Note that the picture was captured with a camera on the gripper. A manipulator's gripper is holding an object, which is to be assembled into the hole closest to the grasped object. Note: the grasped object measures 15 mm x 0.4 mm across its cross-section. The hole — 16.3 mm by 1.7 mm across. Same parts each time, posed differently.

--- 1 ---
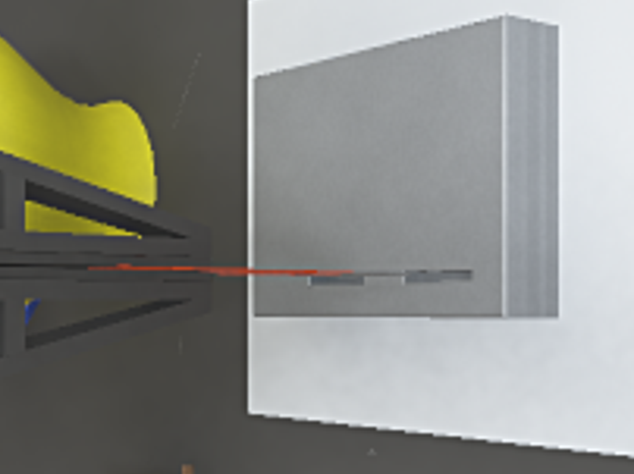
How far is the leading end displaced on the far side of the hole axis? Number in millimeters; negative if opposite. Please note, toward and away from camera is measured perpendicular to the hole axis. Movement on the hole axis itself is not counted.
0
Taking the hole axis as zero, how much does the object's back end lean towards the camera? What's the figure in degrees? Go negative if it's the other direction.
0
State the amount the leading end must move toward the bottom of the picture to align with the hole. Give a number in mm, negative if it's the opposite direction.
0
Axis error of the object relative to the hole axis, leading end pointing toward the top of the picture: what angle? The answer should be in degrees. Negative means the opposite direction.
0
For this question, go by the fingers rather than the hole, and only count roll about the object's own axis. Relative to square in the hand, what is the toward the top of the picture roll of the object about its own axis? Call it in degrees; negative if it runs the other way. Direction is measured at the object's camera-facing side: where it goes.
0
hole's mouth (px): [436, 276]

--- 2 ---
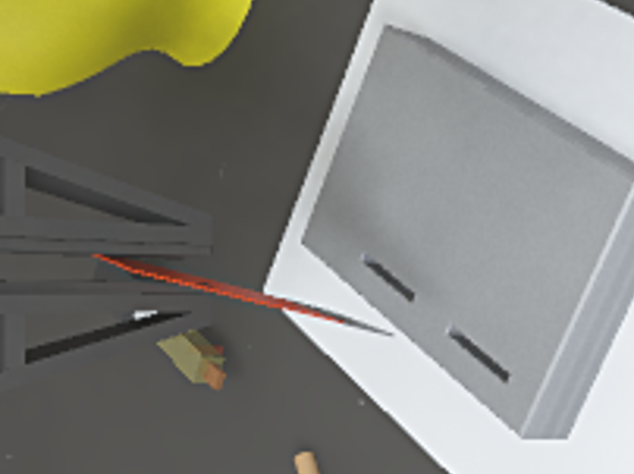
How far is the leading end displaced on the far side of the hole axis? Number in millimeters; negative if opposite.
2
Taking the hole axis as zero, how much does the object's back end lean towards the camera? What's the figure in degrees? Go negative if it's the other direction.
3
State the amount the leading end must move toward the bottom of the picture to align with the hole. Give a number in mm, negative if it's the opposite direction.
3
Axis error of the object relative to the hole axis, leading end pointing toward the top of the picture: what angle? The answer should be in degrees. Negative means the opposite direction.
-7
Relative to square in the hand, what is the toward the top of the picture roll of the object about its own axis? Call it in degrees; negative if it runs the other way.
-14
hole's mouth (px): [476, 353]
